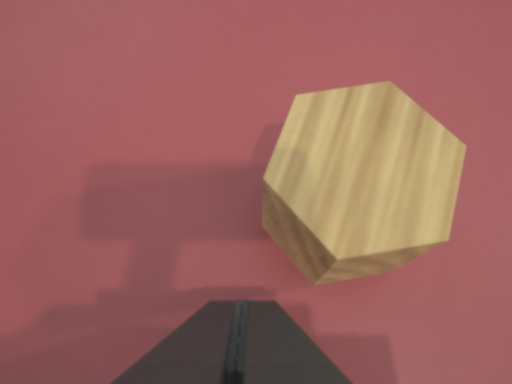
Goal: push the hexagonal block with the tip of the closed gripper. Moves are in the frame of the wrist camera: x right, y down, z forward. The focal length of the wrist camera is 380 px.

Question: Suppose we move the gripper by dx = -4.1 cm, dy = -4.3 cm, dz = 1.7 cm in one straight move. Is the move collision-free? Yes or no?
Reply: Yes
